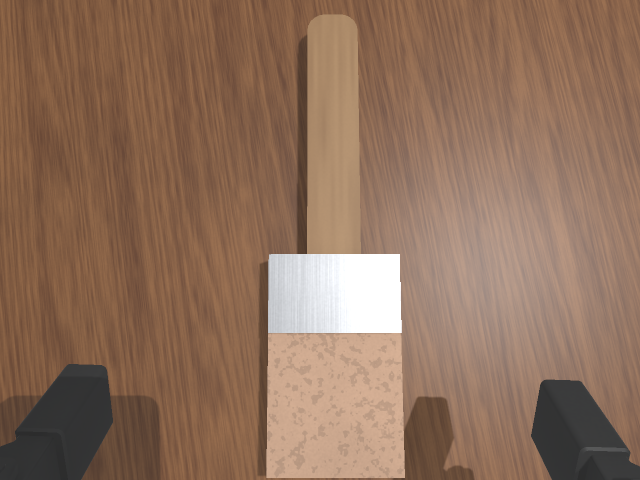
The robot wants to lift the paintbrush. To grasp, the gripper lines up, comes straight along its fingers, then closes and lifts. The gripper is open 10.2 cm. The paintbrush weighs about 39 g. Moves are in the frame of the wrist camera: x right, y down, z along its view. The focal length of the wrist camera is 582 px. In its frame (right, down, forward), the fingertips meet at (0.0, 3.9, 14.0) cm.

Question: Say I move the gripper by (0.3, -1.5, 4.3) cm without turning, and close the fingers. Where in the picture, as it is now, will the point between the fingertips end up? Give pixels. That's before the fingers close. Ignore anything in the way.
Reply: (329, 315)

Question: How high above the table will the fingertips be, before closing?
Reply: 2.0 cm

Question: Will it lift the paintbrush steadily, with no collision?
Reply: No.
